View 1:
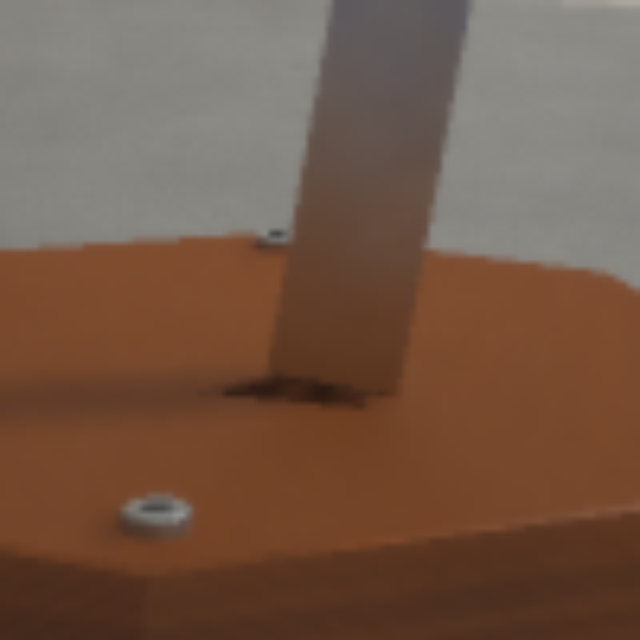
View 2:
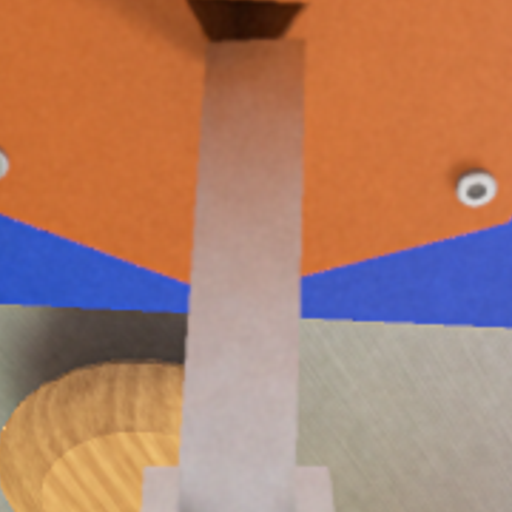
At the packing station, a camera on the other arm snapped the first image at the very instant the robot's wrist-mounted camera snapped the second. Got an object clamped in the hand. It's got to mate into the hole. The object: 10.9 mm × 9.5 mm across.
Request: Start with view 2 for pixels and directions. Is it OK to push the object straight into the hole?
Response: Not yet. Tilt the object's rear end 3° right and 12° closer to the camera, pivoting on its tip. Roll it 10° clockwise, as seen from its rear end. Shift the object 1.7 mm left and 2.5 mm closer to the camera. Then guide it straight in.
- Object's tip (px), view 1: (338,372)
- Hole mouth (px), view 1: (300,386)
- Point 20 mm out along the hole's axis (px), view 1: (312,145)
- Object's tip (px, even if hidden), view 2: (258,58)
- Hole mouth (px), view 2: (242,32)
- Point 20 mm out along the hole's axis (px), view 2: (244,140)
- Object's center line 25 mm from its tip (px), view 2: (251,236)
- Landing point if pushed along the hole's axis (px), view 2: (258,52)
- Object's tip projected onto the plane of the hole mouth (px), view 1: (337,387)

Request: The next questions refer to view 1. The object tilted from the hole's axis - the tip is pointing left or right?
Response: Left

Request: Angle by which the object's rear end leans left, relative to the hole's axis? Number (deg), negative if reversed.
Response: -7
